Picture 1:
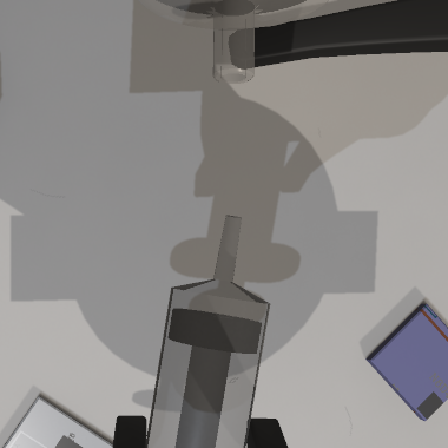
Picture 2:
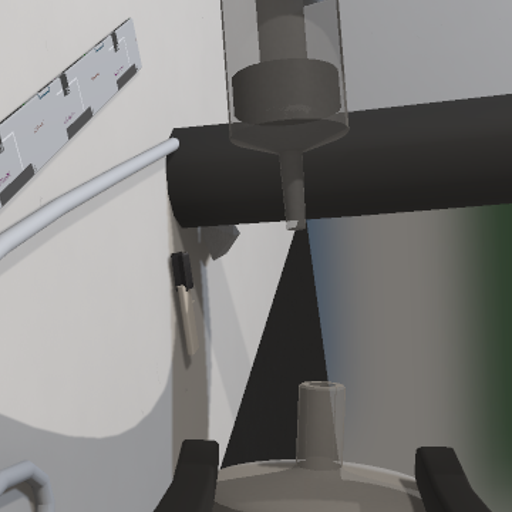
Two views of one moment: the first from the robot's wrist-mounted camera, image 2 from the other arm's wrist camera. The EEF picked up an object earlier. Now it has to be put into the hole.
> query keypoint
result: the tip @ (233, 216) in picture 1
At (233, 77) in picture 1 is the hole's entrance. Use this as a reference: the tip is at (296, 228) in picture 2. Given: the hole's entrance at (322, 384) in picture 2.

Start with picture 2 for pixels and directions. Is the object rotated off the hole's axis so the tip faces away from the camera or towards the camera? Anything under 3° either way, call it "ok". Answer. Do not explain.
towards

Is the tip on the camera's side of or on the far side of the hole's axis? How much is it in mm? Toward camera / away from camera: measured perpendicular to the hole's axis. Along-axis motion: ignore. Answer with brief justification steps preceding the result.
Picture 2: tip at (296, 228), hole at (322, 384)
Picture 1: tip at (233, 216), hole at (233, 77)
Let g be the gap along the axis, d the offset away from picture 2's camera, and s the offset to the right in picture 2
s ≈ -5.4 mm
In picture 2 it looks 25.6 mm out along the axis: 0.99 g + 0.15 d = 25.6
In picture 1 it looks 0.5 mm across the axis (right is positive): -1.0 d + 0.08 s = 0.5
Solving: g = 26.0 mm, d = -0.9 mm
Answer: camera's side, 0.9 mm

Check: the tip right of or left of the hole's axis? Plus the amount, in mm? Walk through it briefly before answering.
Tip at (296, 228), hole at (322, 384)
Gap along the axis ≈ 26.1 mm
Pushed straight in, it lands at (290, 384)
Its miss has a component of 31.8 px left
Scale that way ≈ 5.94 px/mm
Offset = 31.8 / 5.94 = 5.4 mm
Answer: left, 5.4 mm
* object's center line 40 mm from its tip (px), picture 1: (200, 413)
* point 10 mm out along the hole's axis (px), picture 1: (232, 128)
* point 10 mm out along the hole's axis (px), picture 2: (324, 325)
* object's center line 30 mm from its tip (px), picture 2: (283, 52)
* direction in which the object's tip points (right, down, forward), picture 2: [0.07, 0.99, -0.07]
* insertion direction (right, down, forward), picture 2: [-0.03, 1.00, 0.08]
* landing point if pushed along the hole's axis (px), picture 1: (235, 87)

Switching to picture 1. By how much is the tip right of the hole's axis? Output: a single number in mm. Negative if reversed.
0.5

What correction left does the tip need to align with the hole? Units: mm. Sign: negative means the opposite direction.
0.5
